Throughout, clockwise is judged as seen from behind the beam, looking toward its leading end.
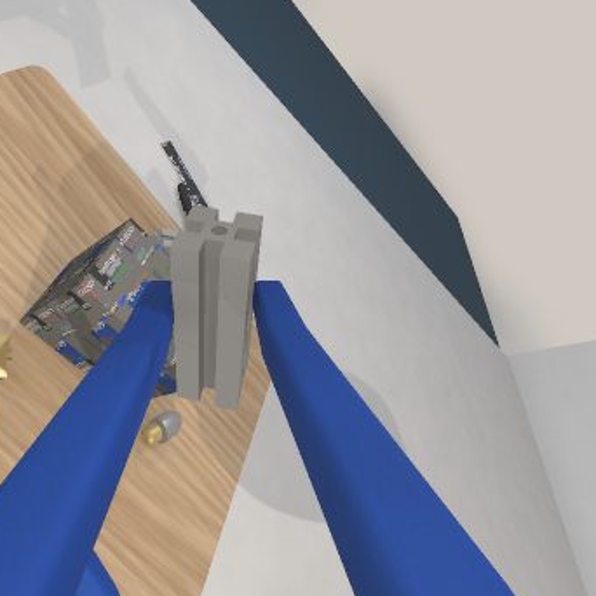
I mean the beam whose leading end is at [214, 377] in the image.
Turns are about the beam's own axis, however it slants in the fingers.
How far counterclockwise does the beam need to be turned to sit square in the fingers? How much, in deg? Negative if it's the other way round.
14.2
